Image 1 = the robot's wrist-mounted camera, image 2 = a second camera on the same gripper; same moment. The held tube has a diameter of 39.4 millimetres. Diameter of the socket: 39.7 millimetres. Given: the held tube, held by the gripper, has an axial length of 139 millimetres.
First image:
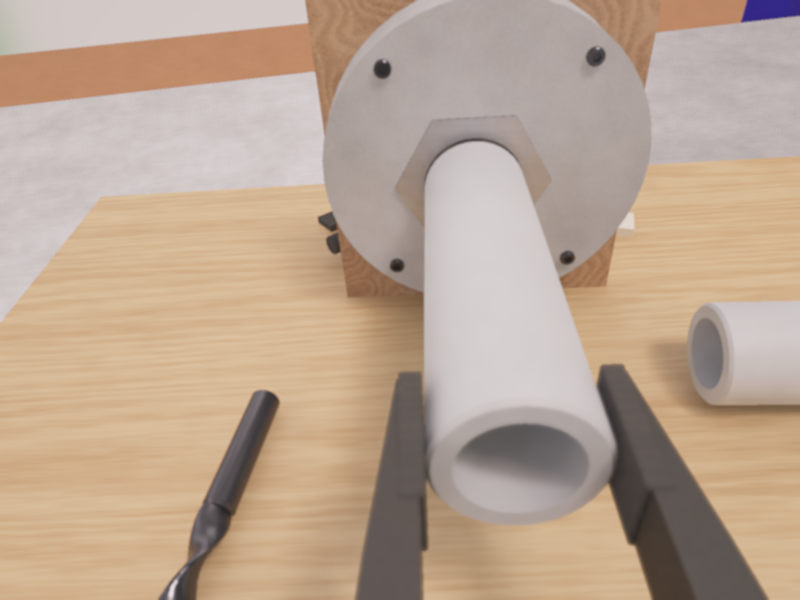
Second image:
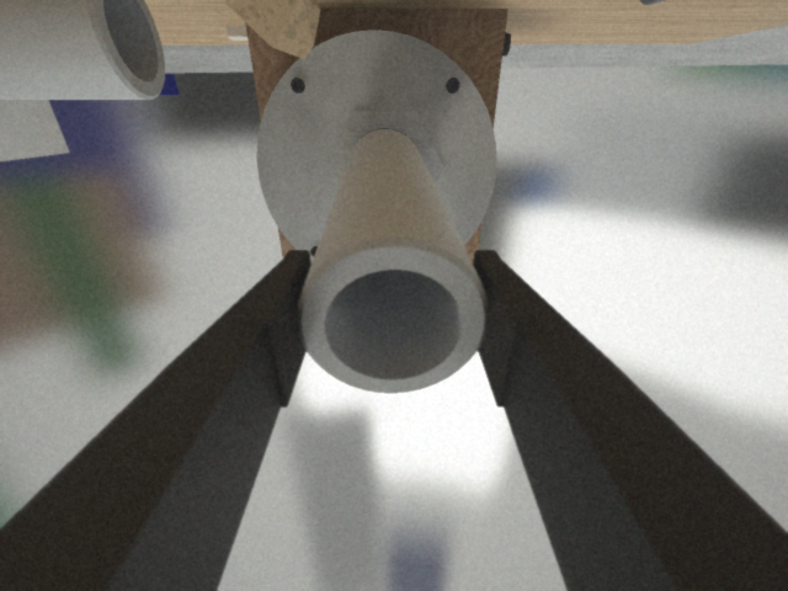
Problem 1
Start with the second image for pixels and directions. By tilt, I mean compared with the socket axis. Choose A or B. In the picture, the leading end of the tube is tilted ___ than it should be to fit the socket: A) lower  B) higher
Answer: B
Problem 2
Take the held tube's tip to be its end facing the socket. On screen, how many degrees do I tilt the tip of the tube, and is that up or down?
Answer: 3.8°, down
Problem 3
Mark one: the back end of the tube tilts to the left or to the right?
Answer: right
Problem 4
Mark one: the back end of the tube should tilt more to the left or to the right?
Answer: left
